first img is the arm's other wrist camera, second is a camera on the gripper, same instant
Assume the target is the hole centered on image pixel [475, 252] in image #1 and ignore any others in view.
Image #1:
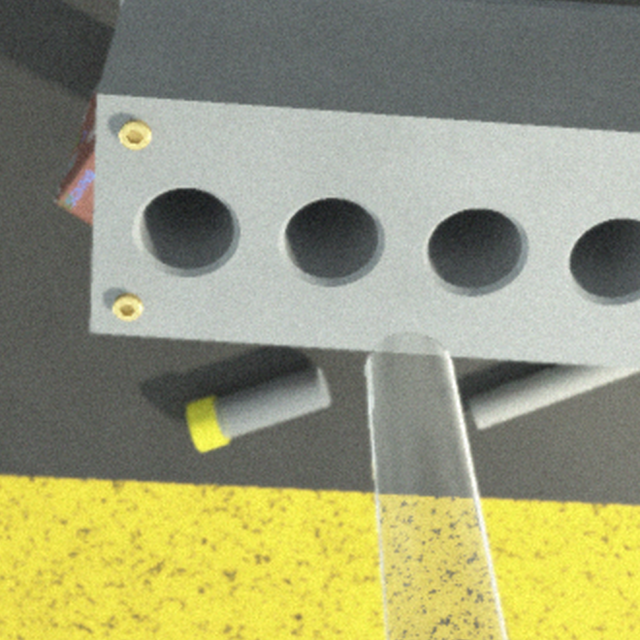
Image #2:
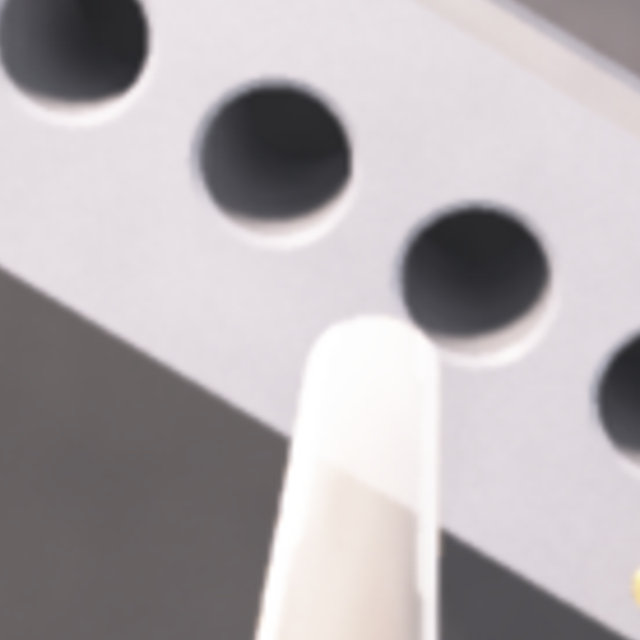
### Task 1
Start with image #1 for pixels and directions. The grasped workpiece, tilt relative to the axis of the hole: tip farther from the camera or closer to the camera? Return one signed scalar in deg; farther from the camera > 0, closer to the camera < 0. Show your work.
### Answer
If it were straight, the grasped workpiece would be seen about 39° from end-on
It's seen about 33° from end-on
Its back end leans 39 - 33 = 6° closer to the camera, so its tip points farther from the camera
Final answer: 6
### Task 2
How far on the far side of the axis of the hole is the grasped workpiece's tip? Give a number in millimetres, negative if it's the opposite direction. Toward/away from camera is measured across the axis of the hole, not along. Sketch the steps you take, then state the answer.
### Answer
Tip at [408, 365], hole at [475, 252]
Gap along the axis ≈ 32.5 mm
Pushed straight in, it lands at [380, 220]
Its miss has a component of 53.0 px closer to the camera
Scale that way ≈ 5.89 px/mm
Offset = 53.0 / 5.89 = 9.0 mm
Final answer: -9.0
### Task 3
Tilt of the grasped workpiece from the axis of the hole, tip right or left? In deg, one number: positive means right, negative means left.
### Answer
1
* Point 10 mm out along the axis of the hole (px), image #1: [488, 291]
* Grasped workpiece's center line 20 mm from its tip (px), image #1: [423, 476]
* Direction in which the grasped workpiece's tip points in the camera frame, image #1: [0.05, -0.33, 0.94]
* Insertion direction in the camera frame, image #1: [0.00, -0.41, 0.91]
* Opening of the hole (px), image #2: [275, 162]
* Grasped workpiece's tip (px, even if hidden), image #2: [374, 375]
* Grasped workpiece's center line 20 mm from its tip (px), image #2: [364, 477]
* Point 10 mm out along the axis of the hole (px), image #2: [265, 181]
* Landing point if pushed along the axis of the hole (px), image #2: [389, 285]
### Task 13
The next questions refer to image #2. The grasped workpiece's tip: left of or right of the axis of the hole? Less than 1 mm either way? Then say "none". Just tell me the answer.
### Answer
Right
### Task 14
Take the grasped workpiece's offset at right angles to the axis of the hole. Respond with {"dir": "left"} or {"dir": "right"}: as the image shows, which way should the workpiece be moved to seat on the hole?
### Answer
{"dir": "left"}
